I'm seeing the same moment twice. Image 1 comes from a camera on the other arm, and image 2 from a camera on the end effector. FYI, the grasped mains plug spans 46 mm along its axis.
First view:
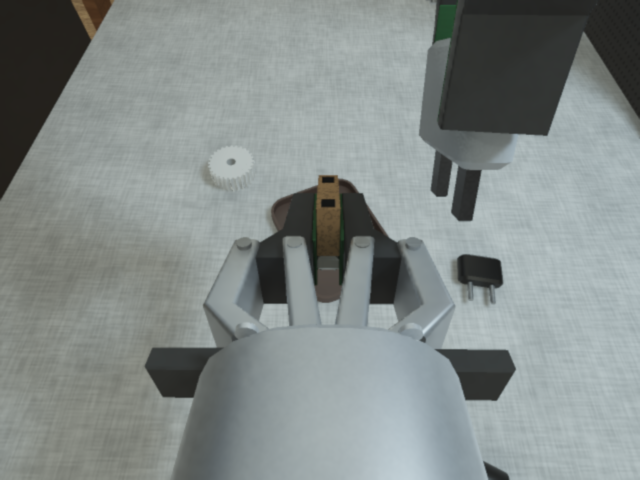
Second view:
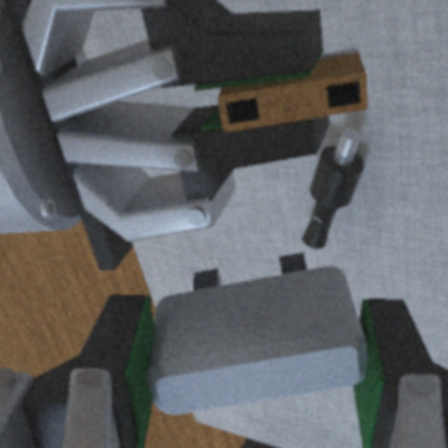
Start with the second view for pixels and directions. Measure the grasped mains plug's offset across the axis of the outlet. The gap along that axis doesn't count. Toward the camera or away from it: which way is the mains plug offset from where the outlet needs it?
Away

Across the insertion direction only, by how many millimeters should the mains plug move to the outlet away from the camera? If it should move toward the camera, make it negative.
-40 mm

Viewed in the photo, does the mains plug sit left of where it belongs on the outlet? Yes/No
Yes

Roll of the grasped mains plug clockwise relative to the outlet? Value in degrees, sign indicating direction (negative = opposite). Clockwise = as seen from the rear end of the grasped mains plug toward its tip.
-1

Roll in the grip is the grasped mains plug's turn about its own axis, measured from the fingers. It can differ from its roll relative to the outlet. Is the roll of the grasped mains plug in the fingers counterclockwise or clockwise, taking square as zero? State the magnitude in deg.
Counterclockwise, 11°

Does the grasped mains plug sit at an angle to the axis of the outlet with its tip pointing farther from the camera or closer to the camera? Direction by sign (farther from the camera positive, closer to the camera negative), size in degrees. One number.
1

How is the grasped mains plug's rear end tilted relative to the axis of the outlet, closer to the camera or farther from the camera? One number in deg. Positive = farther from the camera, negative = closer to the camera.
-1

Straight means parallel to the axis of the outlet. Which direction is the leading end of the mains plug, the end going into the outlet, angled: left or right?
left

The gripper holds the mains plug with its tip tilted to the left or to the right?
The tip is tilted to the left.

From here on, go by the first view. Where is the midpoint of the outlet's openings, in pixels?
(328, 190)

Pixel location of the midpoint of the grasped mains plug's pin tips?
(448, 205)

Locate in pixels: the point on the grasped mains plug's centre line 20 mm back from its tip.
(458, 139)

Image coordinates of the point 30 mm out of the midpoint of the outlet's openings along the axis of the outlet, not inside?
(328, 100)

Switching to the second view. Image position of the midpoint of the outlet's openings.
(292, 103)

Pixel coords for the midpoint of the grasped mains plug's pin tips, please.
(249, 268)

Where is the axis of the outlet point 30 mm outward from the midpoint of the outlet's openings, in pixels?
(292, 152)

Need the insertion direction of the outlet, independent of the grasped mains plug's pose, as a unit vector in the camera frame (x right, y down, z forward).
[0.05, -0.64, 0.77]

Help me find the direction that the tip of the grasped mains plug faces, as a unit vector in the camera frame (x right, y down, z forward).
[-0.03, -0.64, 0.77]

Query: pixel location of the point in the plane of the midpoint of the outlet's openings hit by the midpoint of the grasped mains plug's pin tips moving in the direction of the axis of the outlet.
(249, 265)

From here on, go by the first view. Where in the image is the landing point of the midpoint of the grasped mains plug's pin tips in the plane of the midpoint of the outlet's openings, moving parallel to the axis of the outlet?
(448, 209)

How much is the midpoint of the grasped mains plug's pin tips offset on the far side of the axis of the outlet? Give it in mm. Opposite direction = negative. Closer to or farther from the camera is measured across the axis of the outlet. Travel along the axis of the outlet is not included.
-9

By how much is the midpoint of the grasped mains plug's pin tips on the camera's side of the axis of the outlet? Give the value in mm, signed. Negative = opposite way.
9
